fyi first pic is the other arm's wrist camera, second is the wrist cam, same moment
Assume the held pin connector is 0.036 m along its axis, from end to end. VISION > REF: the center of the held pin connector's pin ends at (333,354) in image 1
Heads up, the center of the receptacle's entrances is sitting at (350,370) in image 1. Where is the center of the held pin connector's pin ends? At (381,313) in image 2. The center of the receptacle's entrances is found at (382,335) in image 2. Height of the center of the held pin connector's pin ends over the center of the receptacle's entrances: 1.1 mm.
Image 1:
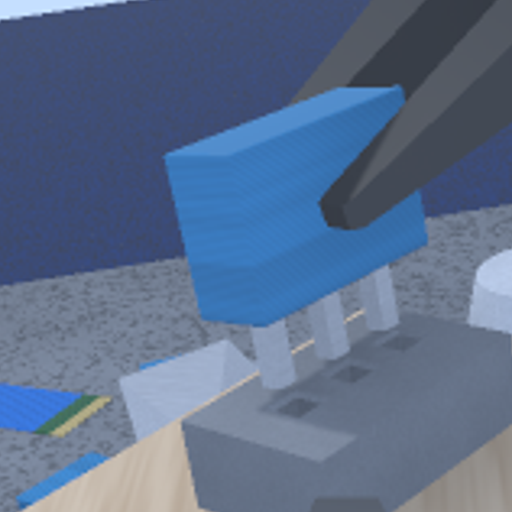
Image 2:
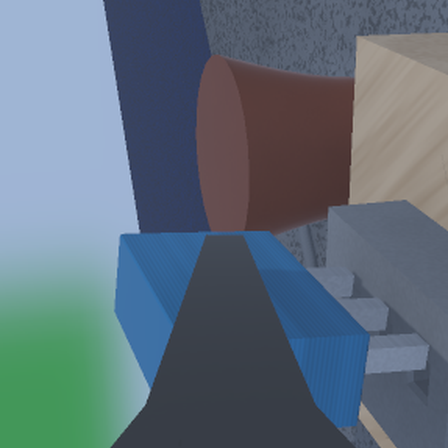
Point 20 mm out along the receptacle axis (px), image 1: (331,246)
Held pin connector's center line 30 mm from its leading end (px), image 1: (295,162)
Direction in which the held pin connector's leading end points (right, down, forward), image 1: [0.17, 0.91, 0.37]
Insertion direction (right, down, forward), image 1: [0.13, 0.89, 0.45]
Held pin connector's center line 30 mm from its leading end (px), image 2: (188,324)
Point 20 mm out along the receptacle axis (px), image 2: (257,352)
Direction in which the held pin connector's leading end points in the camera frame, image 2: [0.94, 0.01, 0.33]
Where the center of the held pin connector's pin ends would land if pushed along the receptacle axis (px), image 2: (388,312)
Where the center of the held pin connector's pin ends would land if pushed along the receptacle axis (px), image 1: (334,360)
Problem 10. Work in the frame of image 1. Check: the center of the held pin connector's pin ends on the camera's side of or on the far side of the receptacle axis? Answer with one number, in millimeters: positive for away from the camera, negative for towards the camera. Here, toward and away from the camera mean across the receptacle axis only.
4.4
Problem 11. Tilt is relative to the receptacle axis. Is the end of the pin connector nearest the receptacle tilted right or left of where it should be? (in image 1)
right
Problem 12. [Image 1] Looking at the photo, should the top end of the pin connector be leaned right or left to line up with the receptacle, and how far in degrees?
Right, 2°
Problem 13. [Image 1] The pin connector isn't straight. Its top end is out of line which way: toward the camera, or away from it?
away
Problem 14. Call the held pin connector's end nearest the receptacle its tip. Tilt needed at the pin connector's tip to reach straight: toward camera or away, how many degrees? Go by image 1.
Away, 5°
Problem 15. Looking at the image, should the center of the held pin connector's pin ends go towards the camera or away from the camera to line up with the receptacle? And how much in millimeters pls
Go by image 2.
Away, 3.6 mm
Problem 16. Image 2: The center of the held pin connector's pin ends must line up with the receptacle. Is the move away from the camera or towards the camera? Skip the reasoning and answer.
Away
